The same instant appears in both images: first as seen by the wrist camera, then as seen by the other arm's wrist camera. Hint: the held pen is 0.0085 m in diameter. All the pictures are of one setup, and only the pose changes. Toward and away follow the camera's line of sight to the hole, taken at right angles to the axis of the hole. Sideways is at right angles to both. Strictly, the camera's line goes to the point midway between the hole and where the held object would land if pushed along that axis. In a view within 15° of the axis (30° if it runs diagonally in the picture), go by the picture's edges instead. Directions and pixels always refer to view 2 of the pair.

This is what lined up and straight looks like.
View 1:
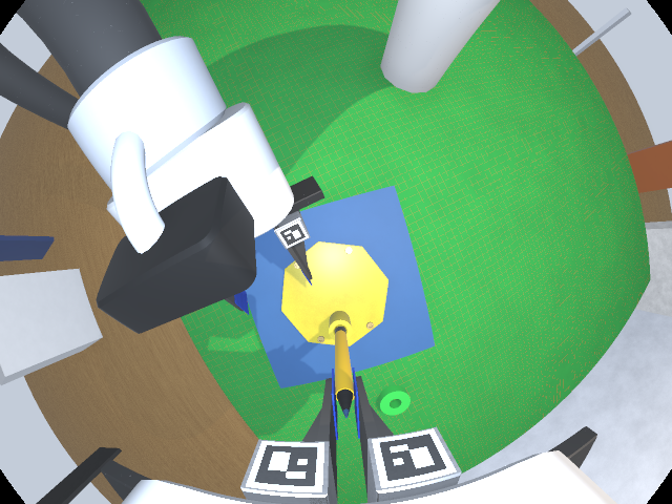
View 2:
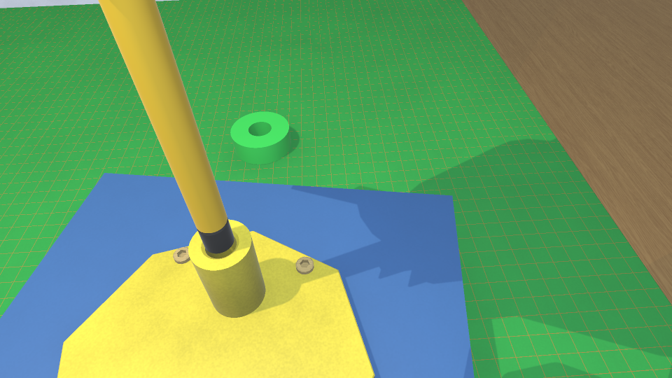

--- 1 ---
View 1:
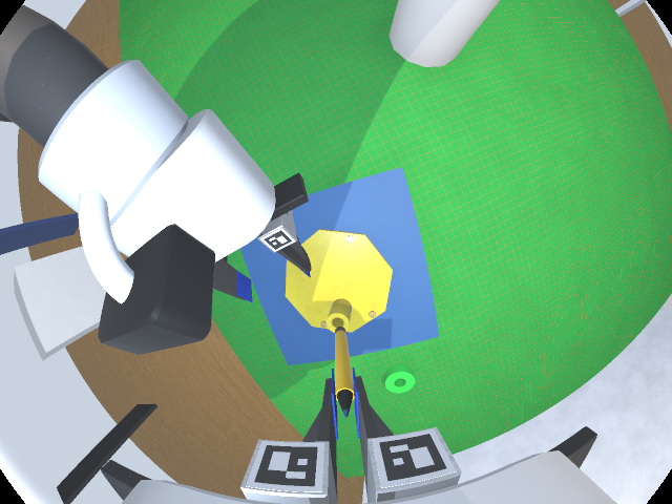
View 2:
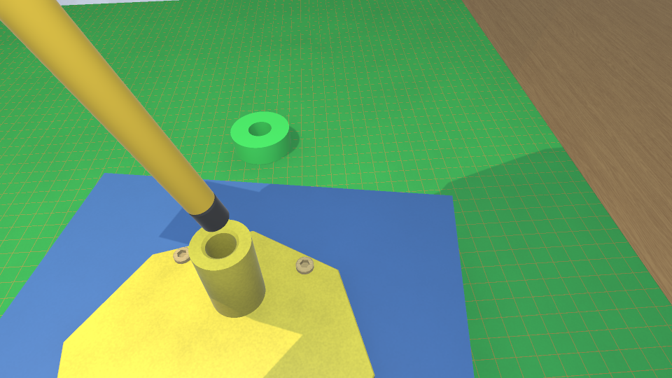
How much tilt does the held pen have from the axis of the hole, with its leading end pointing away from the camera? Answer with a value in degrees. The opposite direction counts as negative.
1.8

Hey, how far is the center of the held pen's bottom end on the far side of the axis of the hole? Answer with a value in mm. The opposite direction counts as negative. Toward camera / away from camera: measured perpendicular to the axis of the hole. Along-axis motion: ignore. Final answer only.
5

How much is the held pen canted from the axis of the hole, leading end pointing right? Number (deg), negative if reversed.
13.9

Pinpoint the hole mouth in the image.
(220, 243)

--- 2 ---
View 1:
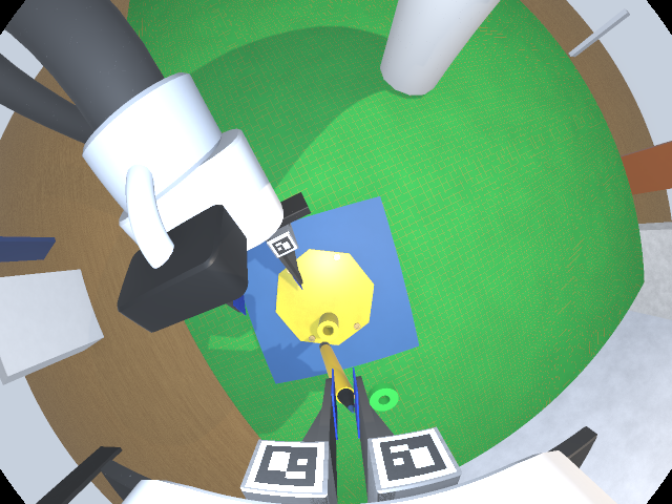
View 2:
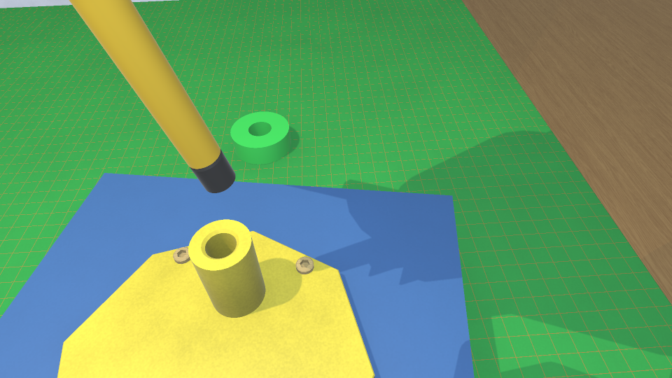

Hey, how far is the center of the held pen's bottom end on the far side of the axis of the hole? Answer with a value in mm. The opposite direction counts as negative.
2

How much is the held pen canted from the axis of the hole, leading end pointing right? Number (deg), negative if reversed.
11.4

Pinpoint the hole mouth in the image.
(220, 243)

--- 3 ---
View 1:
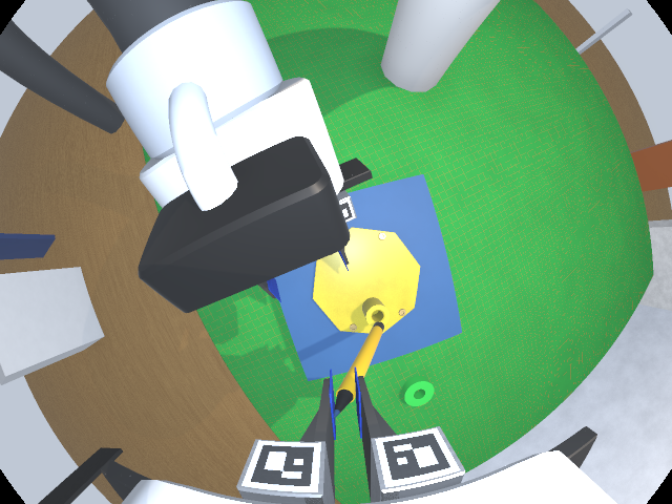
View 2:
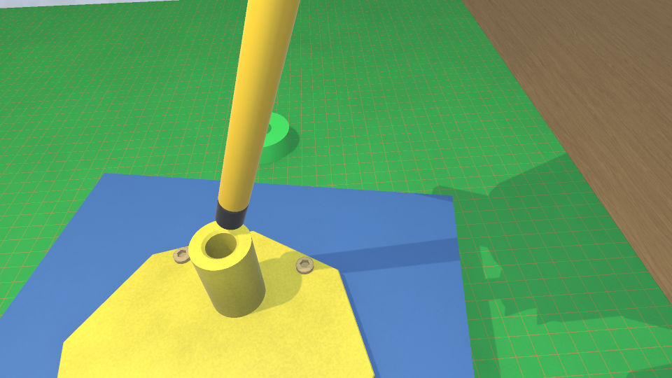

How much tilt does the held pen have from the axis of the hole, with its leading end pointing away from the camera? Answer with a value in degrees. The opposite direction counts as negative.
12.1

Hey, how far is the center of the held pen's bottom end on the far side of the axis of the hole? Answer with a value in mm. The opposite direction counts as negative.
5

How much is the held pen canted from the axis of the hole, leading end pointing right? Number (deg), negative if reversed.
-15.1

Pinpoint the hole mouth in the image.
(220, 243)
